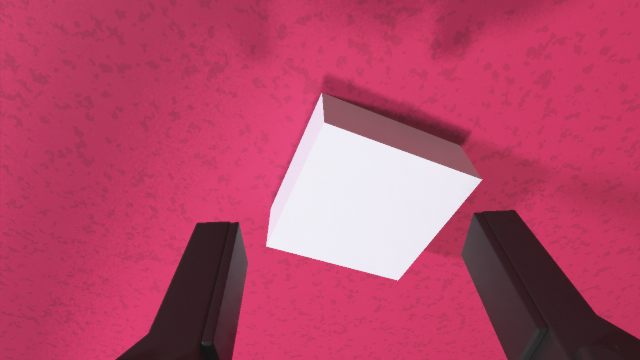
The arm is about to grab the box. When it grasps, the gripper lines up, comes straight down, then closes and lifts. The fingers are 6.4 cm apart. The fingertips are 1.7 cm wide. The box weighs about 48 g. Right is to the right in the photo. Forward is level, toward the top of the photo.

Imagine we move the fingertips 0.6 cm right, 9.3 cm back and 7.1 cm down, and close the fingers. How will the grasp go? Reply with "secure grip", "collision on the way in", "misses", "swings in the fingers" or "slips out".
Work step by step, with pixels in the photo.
Open fingertips: (290, 264) and (397, 260)
Their height above the table: 2.0 cm
Way in: a finger hits the box at (401, 276).
Answer: collision on the way in

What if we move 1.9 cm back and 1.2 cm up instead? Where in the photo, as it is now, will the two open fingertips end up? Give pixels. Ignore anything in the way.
(246, 318) and (464, 309)

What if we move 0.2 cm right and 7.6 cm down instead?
(272, 120) and (412, 114)

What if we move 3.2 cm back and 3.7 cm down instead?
(265, 231) and (417, 225)

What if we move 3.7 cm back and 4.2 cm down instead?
(267, 230) and (413, 225)

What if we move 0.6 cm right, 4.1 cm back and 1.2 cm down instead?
(278, 294) and (446, 287)

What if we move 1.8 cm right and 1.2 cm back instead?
(307, 269) and (514, 260)
